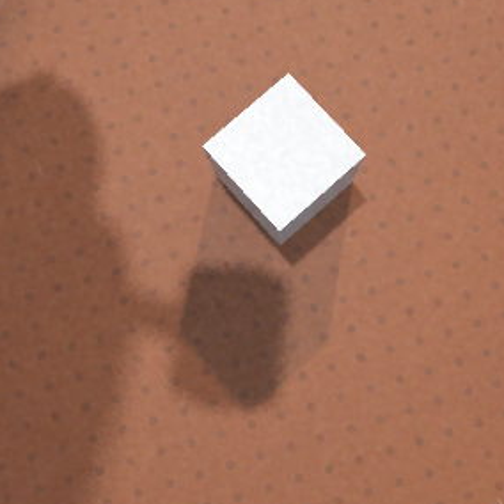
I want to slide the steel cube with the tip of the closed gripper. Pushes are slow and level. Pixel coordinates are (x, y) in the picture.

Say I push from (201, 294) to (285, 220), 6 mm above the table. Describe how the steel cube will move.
It slides, and turns counterclockwise by about 15° (seen from above).
